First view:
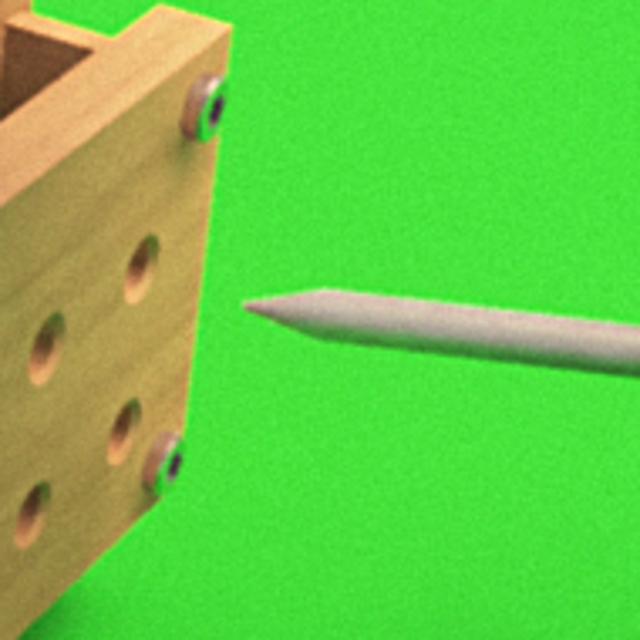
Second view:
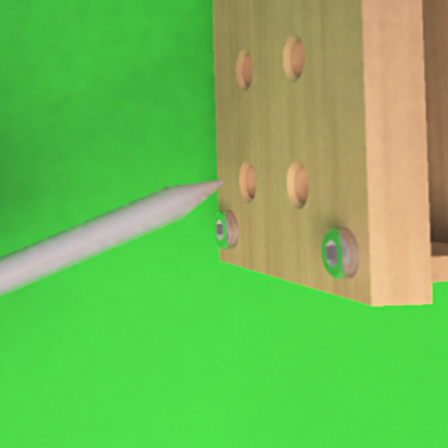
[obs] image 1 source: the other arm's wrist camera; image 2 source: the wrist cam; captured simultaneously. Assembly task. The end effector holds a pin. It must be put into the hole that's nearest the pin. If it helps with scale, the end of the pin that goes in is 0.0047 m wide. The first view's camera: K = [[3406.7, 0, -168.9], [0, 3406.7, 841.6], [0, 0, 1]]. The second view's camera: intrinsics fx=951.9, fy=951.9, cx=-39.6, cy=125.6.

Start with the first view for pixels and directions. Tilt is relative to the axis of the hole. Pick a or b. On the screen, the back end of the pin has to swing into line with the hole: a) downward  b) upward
a

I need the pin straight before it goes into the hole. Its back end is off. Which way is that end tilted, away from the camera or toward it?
Away from the camera.

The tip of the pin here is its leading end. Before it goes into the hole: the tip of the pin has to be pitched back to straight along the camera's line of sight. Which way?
Away from the lens

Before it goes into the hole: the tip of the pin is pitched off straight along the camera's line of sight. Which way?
Toward the lens
